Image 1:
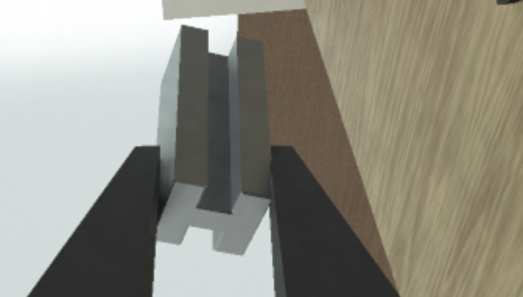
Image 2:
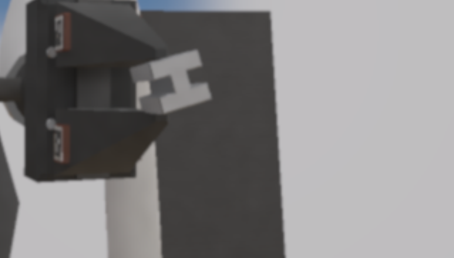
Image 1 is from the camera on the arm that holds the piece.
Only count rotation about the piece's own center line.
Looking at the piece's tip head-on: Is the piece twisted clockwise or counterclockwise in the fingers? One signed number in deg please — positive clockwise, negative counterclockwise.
-16
